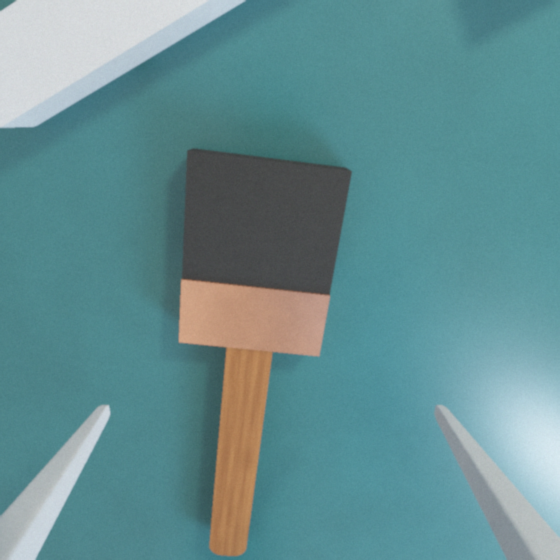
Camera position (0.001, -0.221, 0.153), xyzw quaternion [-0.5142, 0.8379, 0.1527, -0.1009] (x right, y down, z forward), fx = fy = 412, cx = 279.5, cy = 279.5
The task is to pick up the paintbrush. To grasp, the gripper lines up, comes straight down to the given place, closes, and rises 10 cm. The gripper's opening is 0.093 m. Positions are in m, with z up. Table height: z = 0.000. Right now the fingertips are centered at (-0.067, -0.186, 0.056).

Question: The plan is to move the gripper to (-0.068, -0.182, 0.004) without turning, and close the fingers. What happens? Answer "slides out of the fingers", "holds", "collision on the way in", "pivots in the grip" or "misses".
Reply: holds
